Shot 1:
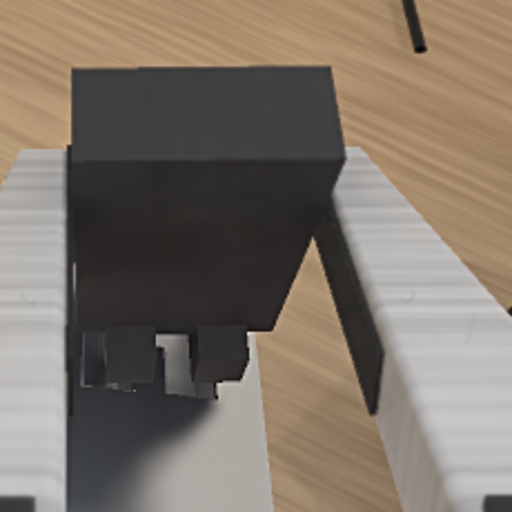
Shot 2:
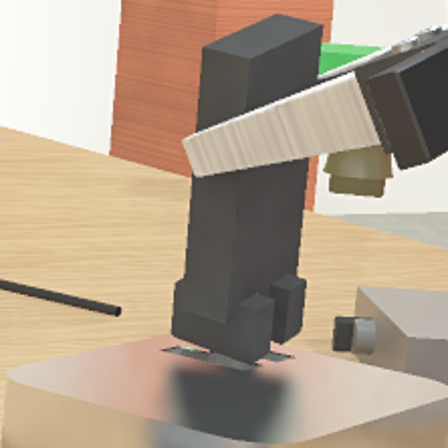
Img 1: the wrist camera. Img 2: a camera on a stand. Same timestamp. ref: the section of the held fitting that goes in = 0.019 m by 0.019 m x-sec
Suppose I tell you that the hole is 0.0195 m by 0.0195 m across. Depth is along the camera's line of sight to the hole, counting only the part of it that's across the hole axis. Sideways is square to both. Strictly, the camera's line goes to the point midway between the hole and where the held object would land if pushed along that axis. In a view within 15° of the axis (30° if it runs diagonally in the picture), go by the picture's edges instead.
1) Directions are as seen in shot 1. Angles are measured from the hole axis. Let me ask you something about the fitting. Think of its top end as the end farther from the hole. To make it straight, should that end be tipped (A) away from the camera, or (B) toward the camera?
A

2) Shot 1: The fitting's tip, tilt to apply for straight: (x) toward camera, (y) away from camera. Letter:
x

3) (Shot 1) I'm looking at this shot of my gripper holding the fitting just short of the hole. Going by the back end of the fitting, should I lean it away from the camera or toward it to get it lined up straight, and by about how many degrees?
Away from the camera, 13.1°

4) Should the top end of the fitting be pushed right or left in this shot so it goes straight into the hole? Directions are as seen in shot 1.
Right.

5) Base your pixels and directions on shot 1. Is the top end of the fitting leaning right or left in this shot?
Left.

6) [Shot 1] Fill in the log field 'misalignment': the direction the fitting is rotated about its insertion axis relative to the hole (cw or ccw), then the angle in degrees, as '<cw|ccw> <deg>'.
ccw 1.9

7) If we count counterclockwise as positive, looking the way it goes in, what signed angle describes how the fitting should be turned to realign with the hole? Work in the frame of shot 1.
-1.9°

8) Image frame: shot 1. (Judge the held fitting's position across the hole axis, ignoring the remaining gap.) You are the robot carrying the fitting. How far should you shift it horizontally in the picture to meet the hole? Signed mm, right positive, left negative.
-1.9 mm

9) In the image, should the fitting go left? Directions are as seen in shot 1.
Yes
